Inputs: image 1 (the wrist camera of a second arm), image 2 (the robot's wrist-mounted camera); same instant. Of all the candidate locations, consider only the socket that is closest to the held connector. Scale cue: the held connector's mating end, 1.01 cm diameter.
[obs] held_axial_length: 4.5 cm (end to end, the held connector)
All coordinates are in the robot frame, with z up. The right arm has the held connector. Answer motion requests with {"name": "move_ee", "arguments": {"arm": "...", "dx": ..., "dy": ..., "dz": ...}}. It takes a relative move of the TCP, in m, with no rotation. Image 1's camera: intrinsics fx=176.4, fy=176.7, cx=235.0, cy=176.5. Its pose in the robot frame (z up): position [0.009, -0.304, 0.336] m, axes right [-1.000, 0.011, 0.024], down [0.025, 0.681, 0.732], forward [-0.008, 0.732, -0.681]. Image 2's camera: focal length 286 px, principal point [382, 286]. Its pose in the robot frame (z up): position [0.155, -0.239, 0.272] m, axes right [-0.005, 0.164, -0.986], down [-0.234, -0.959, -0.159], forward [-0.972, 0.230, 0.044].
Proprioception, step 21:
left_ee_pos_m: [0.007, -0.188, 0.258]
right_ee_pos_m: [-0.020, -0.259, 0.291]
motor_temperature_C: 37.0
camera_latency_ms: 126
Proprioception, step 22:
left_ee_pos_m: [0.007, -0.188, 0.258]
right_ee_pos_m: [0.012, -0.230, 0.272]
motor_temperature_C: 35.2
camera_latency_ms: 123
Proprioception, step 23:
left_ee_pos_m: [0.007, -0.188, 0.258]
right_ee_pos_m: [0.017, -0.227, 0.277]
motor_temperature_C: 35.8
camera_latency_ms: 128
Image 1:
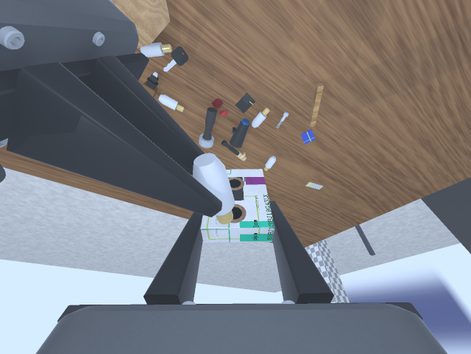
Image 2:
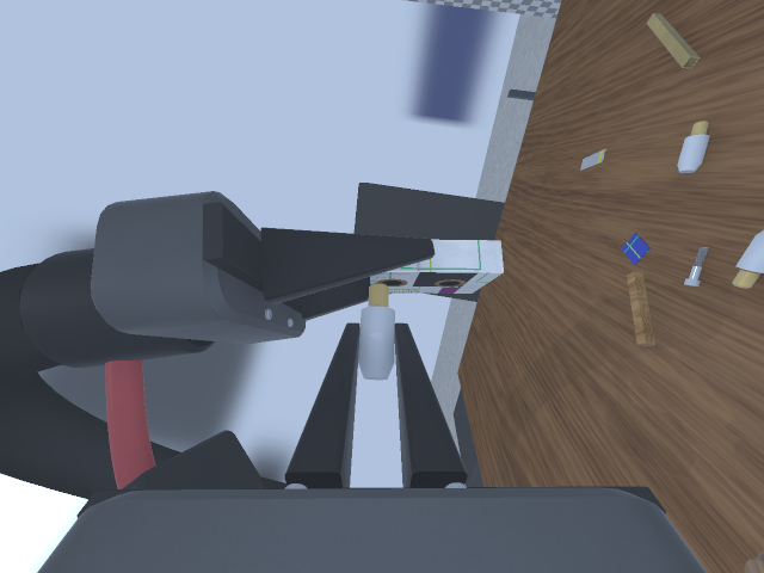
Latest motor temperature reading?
35.8 C

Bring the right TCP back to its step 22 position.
{"name": "move_ee", "arguments": {"arm": "right", "dx": -0.005, "dy": -0.003, "dz": -0.005}}
